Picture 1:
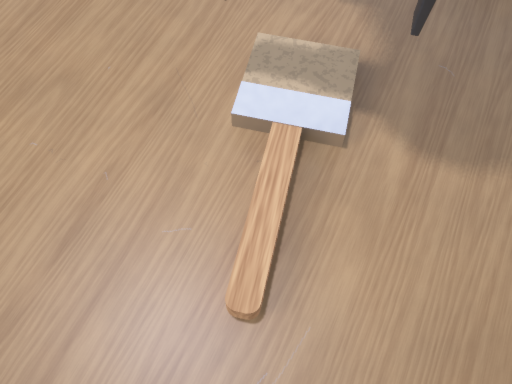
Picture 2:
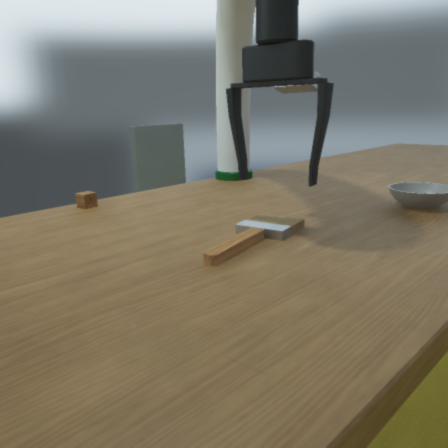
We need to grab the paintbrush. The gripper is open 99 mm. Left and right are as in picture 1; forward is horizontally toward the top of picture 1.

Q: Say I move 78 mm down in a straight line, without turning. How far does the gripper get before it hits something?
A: About 68 mm
